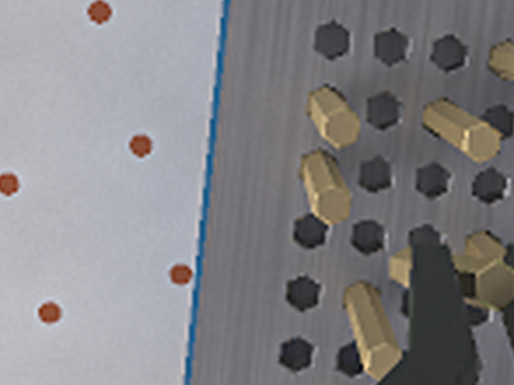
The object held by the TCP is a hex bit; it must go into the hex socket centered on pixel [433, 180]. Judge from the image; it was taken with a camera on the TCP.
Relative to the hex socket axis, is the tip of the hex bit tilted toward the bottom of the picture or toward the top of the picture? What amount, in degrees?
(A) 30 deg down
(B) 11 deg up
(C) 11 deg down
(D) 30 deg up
C
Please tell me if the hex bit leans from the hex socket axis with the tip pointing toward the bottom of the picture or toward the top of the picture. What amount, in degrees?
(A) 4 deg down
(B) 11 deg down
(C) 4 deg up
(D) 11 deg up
B
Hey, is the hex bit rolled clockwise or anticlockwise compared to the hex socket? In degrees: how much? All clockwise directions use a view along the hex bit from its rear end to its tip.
anticlockwise, 7 deg
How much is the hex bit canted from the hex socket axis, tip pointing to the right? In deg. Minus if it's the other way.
-7
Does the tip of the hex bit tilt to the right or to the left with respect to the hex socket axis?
left
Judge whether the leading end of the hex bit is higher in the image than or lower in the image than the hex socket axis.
lower
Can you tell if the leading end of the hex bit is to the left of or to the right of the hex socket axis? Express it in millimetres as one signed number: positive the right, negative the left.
-7.7
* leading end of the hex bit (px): (406, 266)
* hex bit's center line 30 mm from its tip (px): (474, 281)
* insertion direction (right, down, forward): [-0.06, -0.12, 0.99]
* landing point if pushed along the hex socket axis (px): (386, 231)
